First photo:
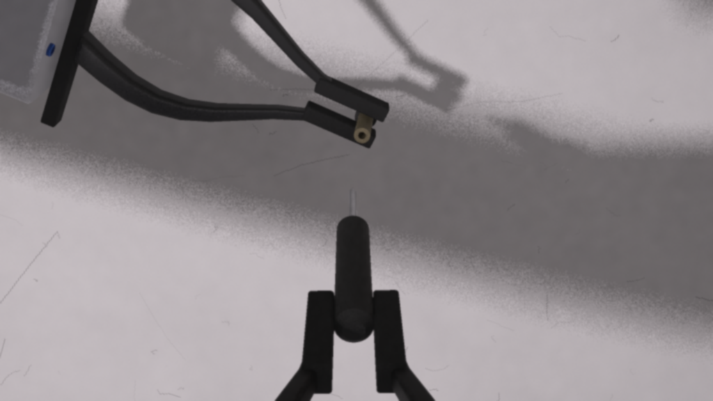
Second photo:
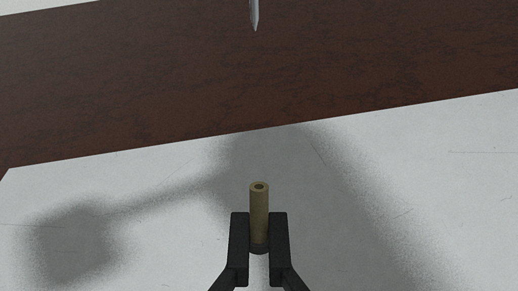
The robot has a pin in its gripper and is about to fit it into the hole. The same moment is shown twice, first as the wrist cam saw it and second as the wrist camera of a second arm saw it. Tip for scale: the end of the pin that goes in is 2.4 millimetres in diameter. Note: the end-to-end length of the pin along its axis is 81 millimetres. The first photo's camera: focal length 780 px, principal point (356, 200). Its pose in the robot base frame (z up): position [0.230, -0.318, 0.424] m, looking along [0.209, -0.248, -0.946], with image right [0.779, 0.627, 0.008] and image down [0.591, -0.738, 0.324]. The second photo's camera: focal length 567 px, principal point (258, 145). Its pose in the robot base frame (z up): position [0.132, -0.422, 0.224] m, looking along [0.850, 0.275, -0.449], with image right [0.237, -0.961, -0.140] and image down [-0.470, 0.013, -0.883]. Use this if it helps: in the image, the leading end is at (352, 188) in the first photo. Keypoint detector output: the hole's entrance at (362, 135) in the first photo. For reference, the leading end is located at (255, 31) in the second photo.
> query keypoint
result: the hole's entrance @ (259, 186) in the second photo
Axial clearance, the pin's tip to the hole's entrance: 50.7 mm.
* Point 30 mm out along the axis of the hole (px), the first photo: (355, 165)
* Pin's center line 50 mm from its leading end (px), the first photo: (353, 264)
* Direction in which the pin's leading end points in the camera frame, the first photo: [-0.01, -0.43, 0.91]
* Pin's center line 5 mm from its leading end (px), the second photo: (254, 12)
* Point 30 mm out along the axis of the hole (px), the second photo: (259, 100)
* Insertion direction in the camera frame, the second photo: [0.00, 0.88, 0.48]
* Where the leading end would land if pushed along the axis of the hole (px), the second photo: (255, 185)
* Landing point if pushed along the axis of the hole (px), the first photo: (364, 133)
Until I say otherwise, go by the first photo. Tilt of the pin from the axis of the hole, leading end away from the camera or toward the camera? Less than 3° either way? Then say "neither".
neither
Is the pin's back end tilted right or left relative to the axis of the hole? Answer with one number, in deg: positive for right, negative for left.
5
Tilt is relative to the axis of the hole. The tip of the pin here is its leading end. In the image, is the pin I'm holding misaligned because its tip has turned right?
No
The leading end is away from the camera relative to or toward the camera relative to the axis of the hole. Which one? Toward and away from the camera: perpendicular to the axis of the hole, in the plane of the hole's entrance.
Toward
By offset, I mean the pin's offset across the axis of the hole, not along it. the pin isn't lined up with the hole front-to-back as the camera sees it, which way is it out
forward, toward the camera
